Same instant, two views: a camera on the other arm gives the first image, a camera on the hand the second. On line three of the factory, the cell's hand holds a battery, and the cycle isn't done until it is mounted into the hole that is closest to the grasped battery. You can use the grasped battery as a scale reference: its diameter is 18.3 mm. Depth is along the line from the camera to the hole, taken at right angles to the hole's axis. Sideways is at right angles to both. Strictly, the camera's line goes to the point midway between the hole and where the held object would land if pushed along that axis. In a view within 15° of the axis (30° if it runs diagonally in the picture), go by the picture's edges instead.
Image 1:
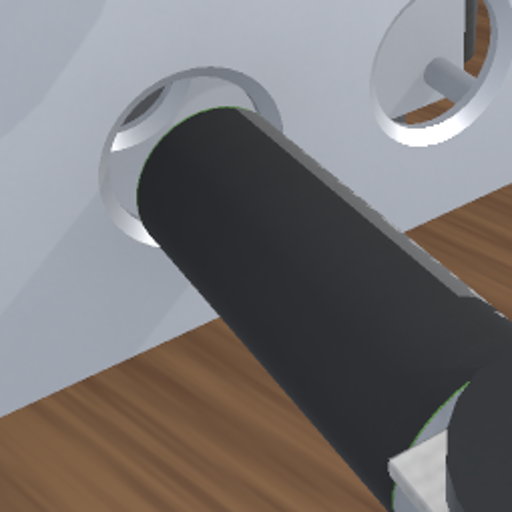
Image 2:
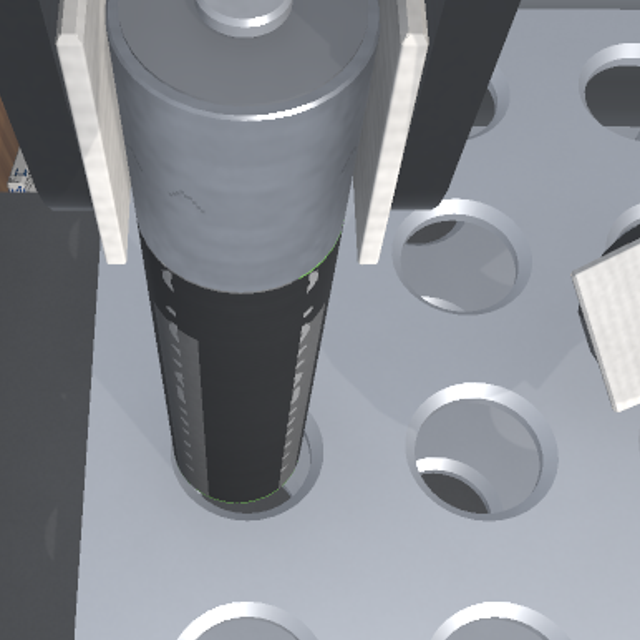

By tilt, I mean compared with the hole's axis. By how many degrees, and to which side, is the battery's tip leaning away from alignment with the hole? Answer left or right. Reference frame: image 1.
1.7 degrees, left
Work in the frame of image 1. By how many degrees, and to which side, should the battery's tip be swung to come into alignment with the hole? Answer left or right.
1.7 degrees, right
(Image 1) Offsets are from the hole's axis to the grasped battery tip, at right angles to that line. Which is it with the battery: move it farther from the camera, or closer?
Move it closer to the camera, 1.6 mm.
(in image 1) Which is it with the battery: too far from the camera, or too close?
Too far from the camera, 1.6 mm.
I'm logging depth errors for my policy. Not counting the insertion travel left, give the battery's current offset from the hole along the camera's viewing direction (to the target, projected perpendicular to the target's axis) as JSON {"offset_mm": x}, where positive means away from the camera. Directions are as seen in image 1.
{"offset_mm": 1.6}
